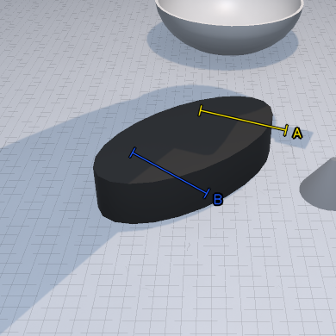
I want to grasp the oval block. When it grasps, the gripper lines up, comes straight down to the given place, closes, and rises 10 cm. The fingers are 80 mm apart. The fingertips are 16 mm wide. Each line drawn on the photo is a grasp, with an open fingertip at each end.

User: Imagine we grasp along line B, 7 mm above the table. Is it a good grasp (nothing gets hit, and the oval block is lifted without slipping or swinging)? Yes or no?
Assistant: No
